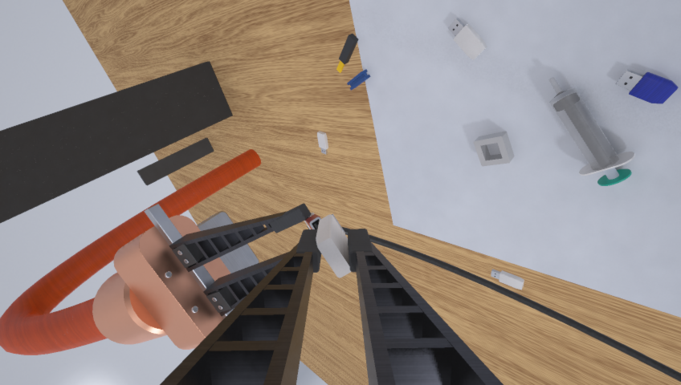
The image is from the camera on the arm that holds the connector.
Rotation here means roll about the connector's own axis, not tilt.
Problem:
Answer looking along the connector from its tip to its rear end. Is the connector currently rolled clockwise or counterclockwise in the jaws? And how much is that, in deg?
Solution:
31 degrees clockwise
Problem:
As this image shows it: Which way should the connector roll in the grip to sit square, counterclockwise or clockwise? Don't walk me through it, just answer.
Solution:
Clockwise
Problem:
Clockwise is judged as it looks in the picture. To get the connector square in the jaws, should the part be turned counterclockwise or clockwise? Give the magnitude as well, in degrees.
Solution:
31 degrees clockwise
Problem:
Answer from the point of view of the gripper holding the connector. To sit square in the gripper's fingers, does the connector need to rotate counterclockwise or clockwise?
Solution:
Clockwise
